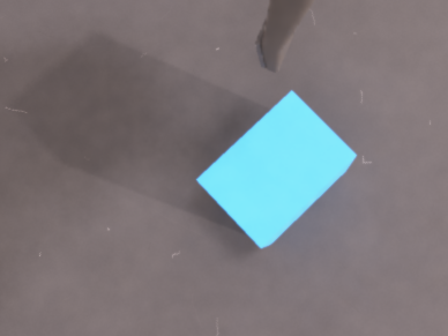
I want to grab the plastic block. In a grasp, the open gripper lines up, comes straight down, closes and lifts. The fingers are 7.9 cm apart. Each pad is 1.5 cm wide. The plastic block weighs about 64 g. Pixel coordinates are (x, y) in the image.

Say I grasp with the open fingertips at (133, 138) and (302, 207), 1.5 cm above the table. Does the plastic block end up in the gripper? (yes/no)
no
